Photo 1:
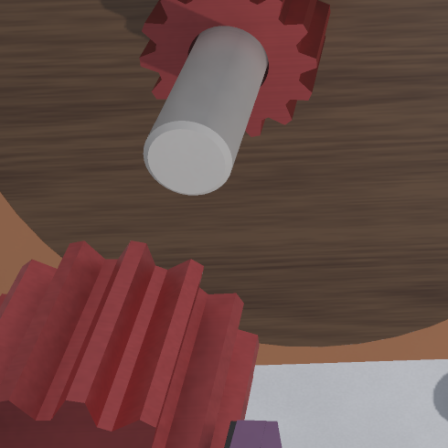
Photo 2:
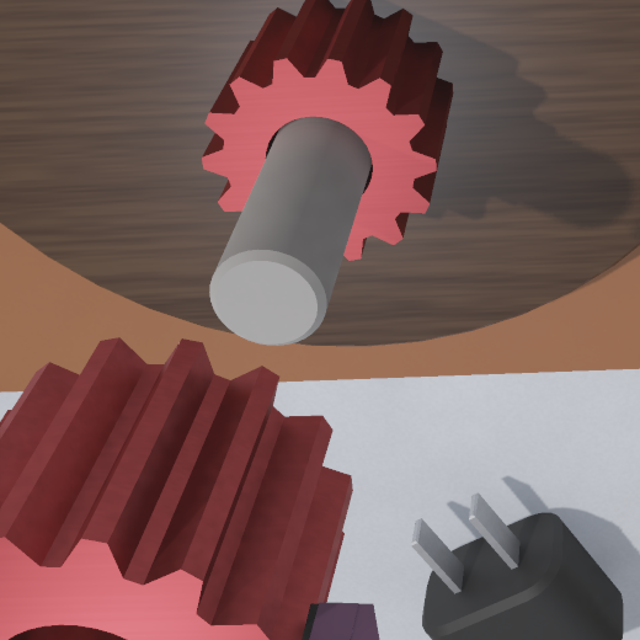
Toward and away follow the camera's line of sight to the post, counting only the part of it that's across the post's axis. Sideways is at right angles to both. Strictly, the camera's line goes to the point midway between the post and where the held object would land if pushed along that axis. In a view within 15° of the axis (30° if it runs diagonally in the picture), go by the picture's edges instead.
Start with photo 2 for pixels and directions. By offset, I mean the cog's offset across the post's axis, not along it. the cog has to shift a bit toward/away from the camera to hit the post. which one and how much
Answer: away, 3.7 mm

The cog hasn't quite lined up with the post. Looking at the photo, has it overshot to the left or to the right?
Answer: It has overshot to the left.
